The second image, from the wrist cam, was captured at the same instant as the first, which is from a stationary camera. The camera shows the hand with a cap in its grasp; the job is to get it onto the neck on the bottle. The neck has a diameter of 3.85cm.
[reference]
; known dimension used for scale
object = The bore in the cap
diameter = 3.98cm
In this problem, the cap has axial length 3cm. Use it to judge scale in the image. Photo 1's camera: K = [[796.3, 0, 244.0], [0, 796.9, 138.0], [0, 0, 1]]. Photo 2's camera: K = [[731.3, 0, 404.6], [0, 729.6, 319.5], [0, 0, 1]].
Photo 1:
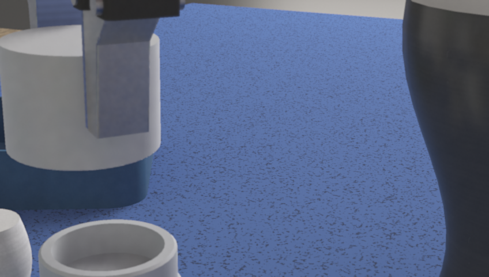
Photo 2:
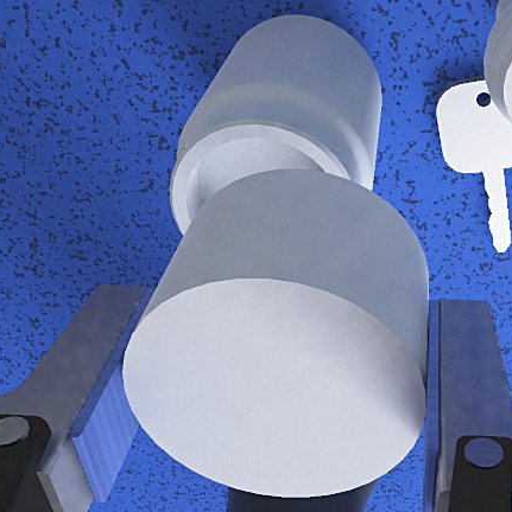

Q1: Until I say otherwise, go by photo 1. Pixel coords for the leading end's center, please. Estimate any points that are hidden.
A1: [84, 144]
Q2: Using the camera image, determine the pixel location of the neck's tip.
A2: [108, 245]
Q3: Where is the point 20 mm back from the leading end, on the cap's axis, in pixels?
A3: [81, 75]
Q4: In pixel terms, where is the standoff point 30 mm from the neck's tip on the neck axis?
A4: [103, 143]
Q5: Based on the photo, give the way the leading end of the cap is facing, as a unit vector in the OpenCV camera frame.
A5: [-0.02, 0.95, 0.31]
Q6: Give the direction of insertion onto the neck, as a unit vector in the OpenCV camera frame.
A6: [-0.01, 0.95, 0.30]
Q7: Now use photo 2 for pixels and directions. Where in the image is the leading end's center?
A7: [306, 279]
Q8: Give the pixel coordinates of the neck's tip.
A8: [264, 210]
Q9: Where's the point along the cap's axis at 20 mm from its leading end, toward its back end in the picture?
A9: [287, 355]
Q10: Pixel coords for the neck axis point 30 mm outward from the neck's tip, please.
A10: [234, 297]
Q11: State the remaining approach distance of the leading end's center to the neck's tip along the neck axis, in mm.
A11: 27 mm
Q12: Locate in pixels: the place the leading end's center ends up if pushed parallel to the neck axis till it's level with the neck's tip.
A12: [322, 204]
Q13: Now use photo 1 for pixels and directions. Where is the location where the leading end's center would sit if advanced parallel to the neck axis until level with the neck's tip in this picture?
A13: [89, 231]
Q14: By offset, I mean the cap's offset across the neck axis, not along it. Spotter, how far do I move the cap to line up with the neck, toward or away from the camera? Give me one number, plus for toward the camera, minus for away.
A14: +11 mm
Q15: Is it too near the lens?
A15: No
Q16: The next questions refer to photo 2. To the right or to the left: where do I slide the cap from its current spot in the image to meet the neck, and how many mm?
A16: To the left, 11 mm
